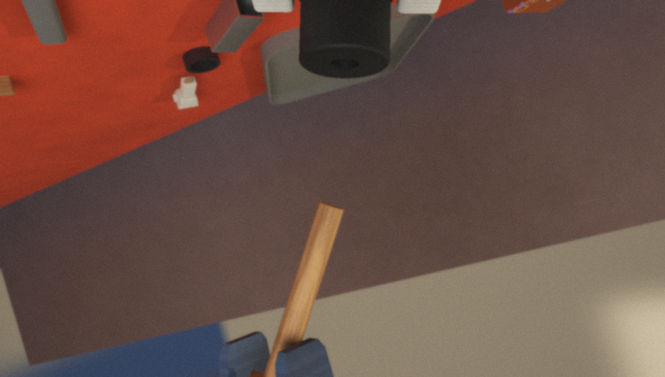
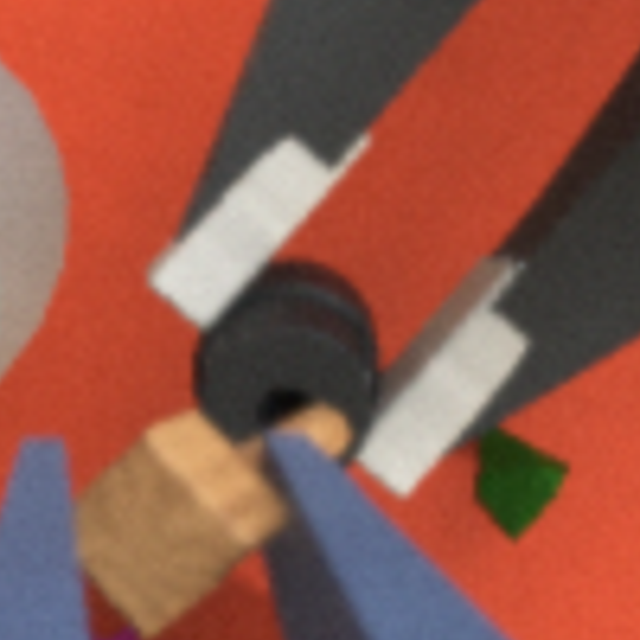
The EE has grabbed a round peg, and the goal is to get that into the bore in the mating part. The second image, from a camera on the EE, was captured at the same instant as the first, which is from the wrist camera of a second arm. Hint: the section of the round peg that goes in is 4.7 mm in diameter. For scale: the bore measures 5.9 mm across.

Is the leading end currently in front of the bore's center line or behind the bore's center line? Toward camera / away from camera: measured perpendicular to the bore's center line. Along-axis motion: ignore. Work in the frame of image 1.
in front
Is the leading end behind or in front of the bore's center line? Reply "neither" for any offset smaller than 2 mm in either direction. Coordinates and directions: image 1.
in front
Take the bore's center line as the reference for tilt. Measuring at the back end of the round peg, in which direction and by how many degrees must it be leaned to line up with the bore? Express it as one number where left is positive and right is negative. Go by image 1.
-16.4°
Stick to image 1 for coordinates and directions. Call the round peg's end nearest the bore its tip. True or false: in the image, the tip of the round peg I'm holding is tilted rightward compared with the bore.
True
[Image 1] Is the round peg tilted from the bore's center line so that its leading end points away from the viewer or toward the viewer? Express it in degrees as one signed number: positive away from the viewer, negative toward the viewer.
-4.2
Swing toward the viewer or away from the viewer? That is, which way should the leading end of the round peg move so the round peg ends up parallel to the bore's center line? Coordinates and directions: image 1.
away
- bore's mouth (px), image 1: [344, 64]
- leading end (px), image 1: [331, 205]
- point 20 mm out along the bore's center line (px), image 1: [342, 164]
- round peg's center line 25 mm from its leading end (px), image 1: [289, 336]
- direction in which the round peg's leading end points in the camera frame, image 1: [0.30, -0.95, -0.03]
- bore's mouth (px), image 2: [285, 413]
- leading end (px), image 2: [321, 434]
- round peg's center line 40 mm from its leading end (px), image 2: [172, 521]
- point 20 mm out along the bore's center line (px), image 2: [284, 473]
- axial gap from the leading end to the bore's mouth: 28 mm
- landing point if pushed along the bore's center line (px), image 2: [317, 354]
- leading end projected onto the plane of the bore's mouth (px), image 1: [334, 50]
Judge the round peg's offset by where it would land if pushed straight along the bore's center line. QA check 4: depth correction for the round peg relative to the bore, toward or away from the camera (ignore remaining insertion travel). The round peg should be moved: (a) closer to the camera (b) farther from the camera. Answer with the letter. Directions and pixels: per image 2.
b
